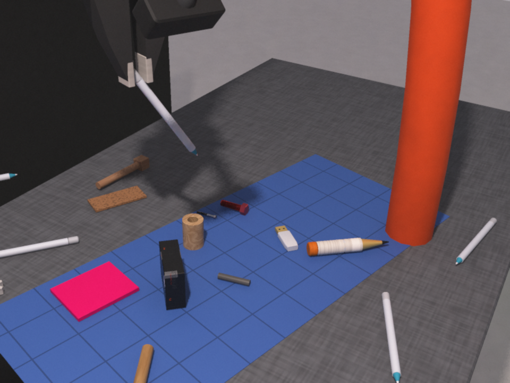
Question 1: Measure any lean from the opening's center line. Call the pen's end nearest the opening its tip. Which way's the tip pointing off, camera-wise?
Away from the camera.
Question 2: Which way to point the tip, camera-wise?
Toward the camera.
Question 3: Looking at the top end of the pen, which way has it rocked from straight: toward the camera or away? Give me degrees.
Toward the camera, 12.2°
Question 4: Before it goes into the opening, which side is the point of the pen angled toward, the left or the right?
It's angled toward the right.
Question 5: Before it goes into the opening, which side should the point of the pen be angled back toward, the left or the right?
It should be angled back toward the left.
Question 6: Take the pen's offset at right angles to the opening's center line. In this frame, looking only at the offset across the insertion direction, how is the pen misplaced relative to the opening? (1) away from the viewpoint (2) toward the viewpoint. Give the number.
2
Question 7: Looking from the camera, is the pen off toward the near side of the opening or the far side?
Near side
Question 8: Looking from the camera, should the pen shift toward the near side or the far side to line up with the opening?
Far side
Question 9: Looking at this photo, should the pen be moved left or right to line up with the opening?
It should be moved left.
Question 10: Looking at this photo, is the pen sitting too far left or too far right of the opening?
It's sitting too far right.
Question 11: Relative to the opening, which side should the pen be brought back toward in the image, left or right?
Left
